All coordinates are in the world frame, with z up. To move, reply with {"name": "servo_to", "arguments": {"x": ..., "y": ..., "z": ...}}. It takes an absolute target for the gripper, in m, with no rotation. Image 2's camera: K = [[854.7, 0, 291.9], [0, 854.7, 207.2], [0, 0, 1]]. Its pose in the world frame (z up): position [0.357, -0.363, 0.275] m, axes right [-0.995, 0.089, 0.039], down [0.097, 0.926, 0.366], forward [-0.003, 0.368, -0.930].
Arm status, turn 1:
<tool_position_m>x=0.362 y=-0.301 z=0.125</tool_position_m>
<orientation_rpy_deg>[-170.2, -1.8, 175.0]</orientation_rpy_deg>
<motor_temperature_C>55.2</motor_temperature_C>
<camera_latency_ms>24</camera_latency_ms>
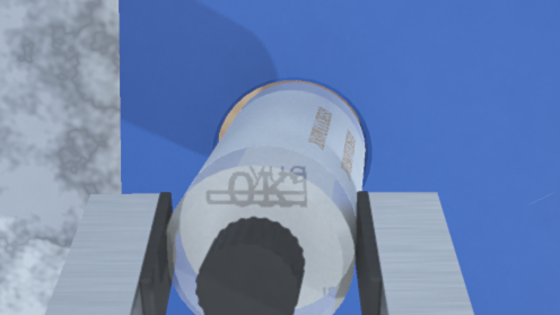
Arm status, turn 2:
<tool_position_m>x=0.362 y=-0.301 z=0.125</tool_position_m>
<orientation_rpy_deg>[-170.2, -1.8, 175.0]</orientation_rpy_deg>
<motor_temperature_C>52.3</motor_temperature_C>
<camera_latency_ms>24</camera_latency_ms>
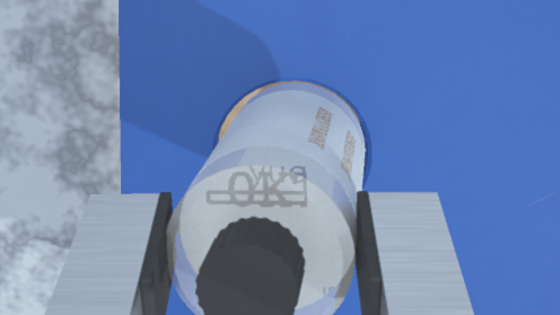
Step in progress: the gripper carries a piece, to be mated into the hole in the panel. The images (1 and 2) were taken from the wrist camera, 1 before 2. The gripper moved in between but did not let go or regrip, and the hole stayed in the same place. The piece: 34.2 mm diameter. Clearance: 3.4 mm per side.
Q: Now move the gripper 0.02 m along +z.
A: {"name": "servo_to", "arguments": {"x": 0.362, "y": -0.301, "z": 0.145}}
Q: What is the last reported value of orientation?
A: [-170.2, -1.8, 175.0]
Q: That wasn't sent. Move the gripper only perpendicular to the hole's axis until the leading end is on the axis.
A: {"name": "servo_to", "arguments": {"x": 0.363, "y": -0.295, "z": 0.125}}
